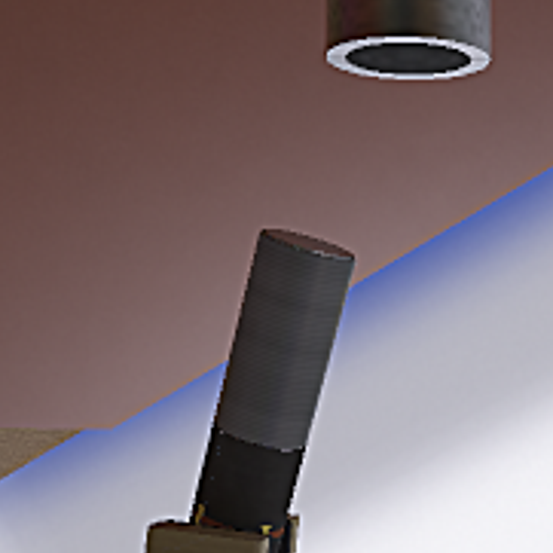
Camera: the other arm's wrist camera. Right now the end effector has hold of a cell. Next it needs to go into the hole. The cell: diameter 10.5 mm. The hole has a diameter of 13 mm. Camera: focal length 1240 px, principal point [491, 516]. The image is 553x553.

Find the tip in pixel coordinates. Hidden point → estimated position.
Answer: [309, 242]
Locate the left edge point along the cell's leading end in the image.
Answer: [262, 228]
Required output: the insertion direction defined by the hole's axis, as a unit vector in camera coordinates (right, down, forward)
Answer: [0.00, -0.99, -0.11]
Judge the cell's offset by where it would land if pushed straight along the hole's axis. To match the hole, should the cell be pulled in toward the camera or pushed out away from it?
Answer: Pulled in
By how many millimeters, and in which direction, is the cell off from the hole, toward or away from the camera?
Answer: 2 mm away from the camera
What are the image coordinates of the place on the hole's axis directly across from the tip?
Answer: [408, 241]
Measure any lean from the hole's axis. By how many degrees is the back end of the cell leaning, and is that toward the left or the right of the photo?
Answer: 15.5°, toward the left.
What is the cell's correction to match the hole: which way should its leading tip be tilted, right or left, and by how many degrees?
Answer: Left, 15.5 degrees
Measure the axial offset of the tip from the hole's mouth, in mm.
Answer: 18 mm
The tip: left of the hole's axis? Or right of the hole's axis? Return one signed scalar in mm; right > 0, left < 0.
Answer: -10
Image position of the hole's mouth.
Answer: [408, 59]
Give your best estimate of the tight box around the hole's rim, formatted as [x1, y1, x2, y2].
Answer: [345, 42, 470, 74]
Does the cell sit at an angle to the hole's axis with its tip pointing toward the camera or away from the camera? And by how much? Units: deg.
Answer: toward, 13.7 deg
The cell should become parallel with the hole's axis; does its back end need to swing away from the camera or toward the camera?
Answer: toward
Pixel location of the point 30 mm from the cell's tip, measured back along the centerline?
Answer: [242, 501]
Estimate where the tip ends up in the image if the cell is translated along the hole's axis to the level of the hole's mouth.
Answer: [307, 61]
